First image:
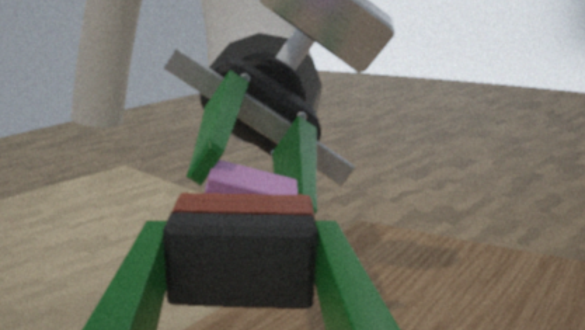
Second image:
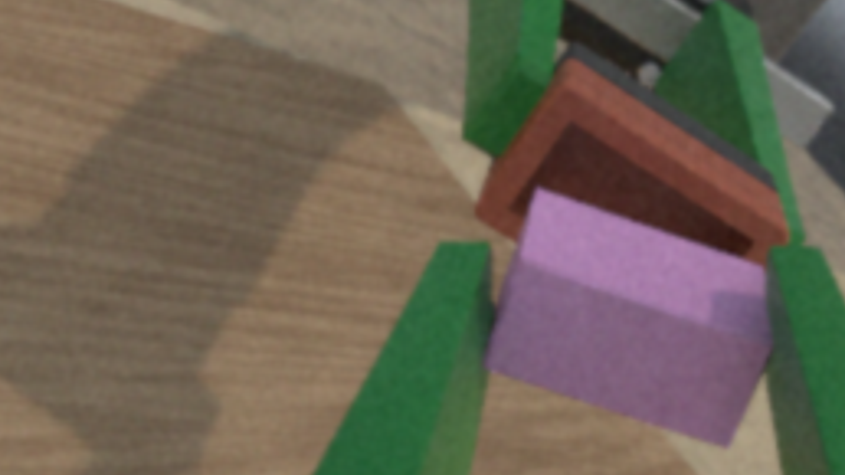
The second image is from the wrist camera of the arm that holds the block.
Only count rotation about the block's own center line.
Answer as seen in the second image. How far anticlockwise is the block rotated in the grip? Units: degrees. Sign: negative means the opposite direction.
-19

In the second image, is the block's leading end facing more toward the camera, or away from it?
away

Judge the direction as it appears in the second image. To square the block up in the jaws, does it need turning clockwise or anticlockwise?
anticlockwise
